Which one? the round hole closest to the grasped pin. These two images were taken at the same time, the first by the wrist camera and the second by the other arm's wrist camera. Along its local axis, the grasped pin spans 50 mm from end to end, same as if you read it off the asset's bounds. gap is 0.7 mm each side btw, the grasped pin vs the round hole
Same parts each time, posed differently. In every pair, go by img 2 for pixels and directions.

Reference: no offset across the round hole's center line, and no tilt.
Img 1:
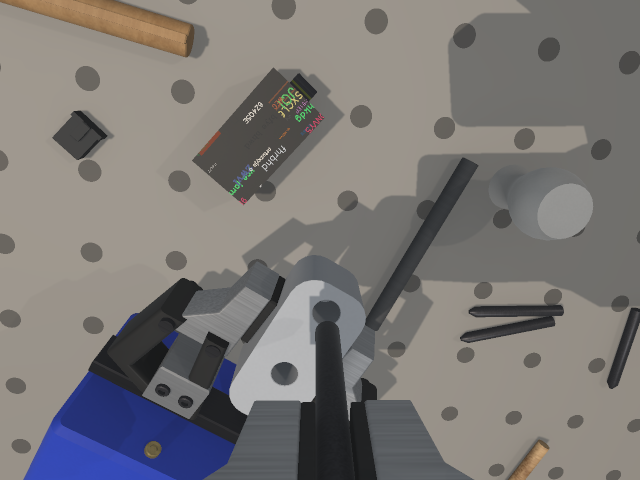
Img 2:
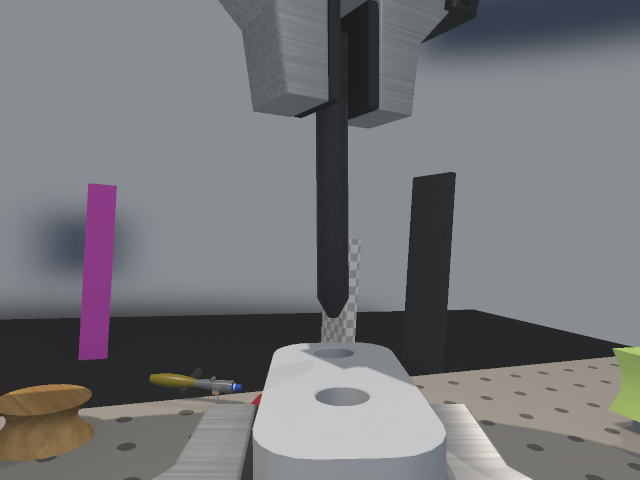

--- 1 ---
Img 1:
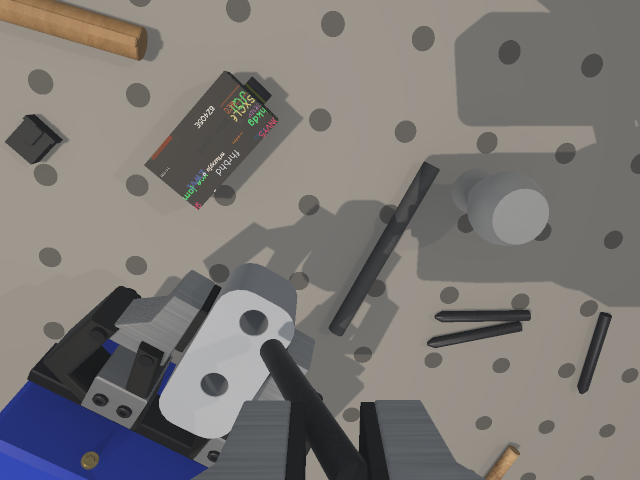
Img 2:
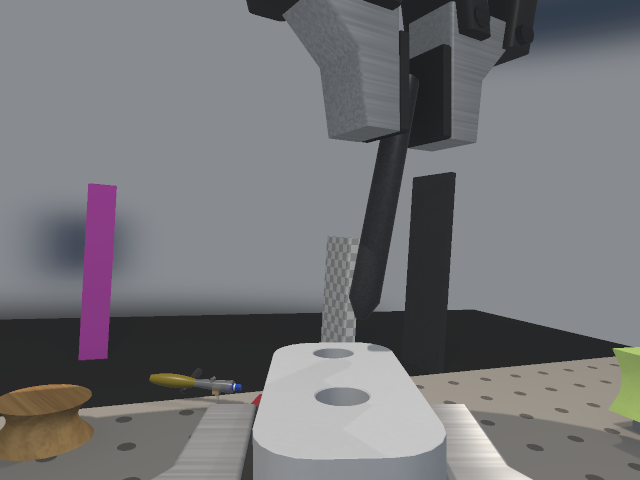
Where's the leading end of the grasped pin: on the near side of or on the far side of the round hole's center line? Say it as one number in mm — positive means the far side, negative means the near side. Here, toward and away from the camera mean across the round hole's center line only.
+0.3
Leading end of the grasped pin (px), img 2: (360, 318)
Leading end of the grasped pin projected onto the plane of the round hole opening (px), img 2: (360, 352)
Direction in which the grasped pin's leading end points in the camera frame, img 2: [-0.21, 0.94, -0.26]
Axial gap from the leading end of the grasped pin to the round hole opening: 6.0 mm
